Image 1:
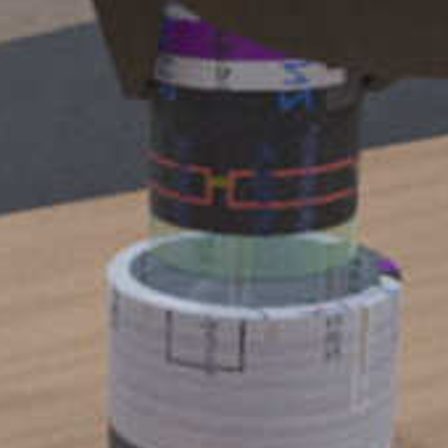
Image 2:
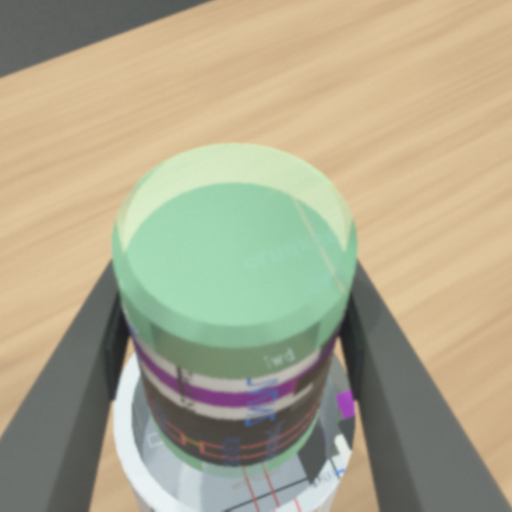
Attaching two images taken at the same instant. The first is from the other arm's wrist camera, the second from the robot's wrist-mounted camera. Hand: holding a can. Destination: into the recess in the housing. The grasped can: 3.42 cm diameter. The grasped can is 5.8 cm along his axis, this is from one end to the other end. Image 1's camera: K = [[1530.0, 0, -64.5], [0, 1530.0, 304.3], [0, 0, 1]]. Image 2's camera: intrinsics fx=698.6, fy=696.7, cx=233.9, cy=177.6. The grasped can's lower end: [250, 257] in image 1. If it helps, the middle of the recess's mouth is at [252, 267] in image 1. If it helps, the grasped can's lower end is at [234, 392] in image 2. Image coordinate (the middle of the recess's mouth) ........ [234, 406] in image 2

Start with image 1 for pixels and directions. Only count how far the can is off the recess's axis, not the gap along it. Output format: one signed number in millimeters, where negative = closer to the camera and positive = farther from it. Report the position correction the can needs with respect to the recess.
-2.3
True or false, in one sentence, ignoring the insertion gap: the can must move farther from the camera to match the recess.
False, it must not move farther from the camera.
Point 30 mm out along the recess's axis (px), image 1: [257, 91]
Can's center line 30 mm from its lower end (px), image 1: [255, 81]
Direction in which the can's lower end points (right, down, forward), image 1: [0.04, 0.95, 0.32]
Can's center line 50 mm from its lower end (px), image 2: [234, 257]
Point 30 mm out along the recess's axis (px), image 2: [234, 338]
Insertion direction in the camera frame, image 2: [0.00, 0.63, 0.77]
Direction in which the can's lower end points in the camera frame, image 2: [0.00, 0.63, 0.77]
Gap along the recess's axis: 1.1 mm
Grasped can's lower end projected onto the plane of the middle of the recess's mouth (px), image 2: [234, 394]
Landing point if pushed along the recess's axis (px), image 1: [250, 263]
